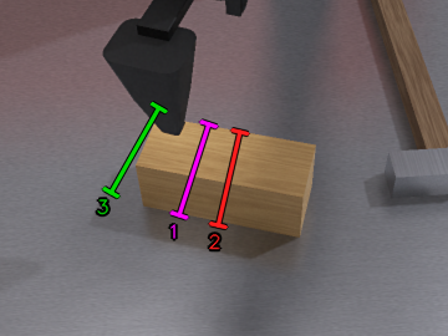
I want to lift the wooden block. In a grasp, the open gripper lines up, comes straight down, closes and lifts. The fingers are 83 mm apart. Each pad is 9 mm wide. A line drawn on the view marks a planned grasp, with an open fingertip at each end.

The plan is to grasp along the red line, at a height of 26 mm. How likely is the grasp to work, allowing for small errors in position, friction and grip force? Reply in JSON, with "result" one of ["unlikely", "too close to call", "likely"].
{"result": "likely"}
